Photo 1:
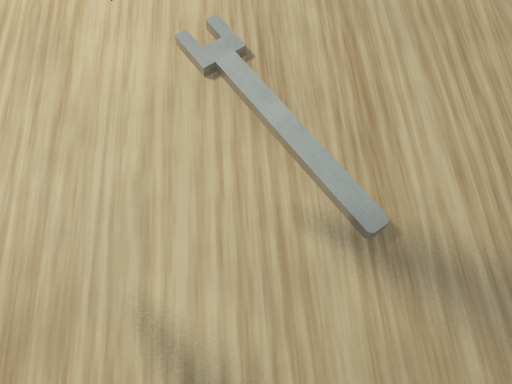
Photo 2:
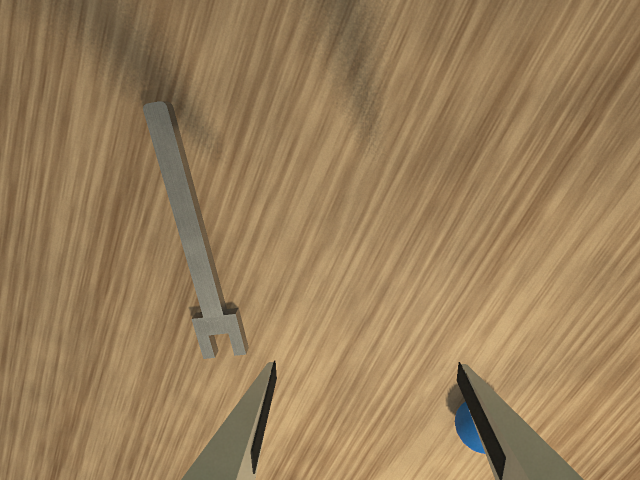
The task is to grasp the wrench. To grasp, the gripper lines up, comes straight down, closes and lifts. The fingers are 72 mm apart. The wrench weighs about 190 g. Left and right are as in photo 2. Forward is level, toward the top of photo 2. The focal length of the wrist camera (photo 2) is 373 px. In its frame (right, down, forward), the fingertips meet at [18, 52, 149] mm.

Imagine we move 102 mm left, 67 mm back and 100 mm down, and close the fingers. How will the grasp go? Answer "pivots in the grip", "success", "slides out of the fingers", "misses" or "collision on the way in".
success

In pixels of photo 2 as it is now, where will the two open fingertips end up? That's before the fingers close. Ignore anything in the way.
[161, 352] and [259, 352]

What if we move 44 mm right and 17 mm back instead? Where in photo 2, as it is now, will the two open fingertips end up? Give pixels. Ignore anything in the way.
[384, 406] and [563, 409]

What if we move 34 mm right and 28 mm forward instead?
[363, 311] and [561, 311]
